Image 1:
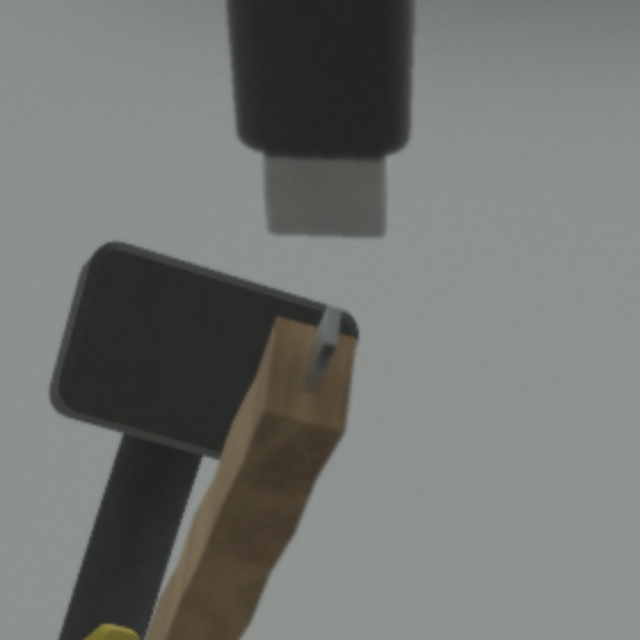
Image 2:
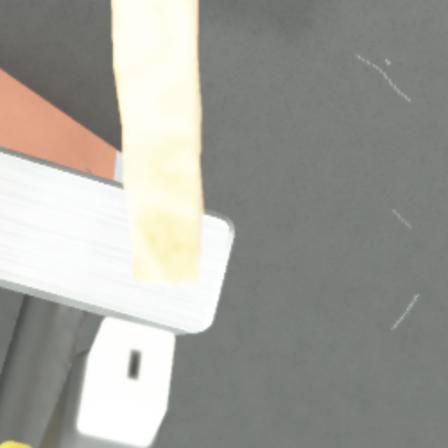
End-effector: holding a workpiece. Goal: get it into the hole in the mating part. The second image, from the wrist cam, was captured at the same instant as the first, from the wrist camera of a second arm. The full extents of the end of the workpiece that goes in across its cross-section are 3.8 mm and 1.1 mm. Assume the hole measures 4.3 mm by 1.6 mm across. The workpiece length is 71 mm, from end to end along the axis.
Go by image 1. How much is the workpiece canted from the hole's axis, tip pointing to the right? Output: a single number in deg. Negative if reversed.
17.1

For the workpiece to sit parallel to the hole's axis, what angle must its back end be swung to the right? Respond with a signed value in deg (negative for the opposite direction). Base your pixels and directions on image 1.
17.1

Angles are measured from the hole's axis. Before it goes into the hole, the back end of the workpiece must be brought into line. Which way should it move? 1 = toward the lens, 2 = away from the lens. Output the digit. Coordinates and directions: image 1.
1
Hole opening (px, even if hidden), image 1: [329, 178]
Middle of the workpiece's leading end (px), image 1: [332, 325]
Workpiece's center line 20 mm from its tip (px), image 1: [264, 474]
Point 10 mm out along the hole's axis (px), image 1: [332, 278]
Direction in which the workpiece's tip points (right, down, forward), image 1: [0.33, -0.50, -0.80]
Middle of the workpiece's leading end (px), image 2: [170, 283]
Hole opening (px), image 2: [134, 364]
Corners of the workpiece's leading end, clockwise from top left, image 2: [166, 268], [176, 269], [174, 298], [164, 298]
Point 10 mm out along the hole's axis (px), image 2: [158, 312]
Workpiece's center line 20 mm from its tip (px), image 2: [163, 148]
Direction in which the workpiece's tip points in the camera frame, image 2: [-0.04, 0.55, 0.83]
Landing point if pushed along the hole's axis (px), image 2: [133, 364]
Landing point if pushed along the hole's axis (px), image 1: [328, 178]

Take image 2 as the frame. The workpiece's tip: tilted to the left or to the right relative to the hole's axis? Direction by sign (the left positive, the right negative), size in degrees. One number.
-16.5

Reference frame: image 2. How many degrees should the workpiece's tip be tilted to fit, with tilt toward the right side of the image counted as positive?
-16.5°
